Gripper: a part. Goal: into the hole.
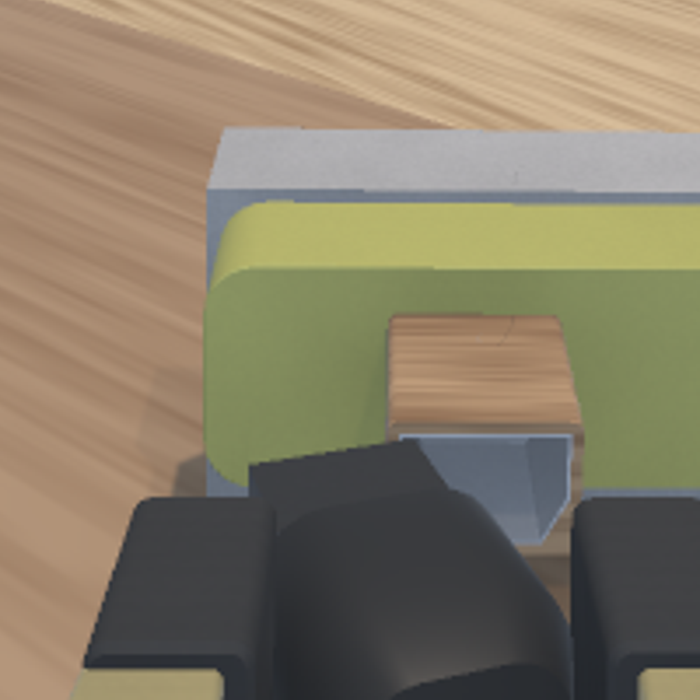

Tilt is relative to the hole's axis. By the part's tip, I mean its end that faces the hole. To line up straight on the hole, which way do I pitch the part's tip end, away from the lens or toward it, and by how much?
Toward the lens, 10°
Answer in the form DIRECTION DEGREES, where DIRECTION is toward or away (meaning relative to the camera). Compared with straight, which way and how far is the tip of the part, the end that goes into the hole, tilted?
away 10
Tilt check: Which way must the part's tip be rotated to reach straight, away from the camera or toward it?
The tip must be rotated 10° toward the camera.
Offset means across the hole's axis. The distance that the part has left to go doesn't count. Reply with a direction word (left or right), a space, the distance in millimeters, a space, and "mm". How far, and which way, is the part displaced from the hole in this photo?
left 14.2 mm
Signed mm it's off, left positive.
14.2 mm
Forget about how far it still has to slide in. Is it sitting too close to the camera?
Yes
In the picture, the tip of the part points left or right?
left
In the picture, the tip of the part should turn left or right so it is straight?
right
